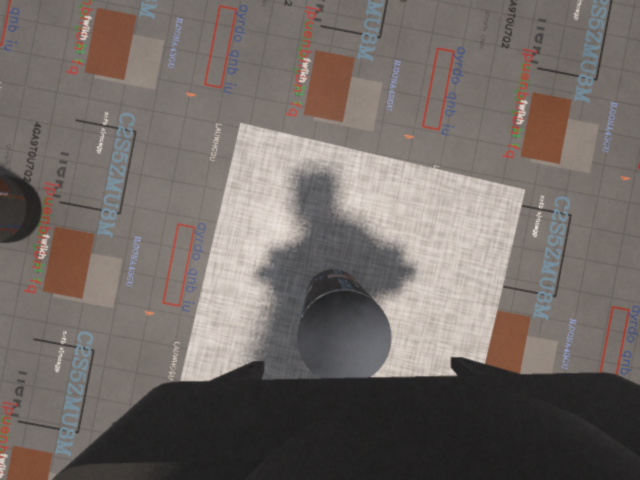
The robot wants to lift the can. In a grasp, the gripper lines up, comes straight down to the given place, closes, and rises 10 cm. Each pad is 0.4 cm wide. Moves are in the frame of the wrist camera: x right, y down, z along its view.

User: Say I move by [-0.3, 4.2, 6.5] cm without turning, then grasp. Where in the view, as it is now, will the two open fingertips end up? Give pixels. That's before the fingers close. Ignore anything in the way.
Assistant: [277, 391] and [401, 389]

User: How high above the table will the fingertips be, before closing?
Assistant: 11.6 cm

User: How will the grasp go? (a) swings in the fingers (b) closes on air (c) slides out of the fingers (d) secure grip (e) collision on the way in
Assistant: b

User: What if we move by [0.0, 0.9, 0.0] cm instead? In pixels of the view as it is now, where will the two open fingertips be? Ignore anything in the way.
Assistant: [264, 388] and [450, 384]

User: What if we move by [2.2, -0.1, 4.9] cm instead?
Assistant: [318, 329] and [453, 326]

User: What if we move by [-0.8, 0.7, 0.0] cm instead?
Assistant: [245, 384] and [431, 380]

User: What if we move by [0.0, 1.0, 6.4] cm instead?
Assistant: [282, 341] and [407, 338]
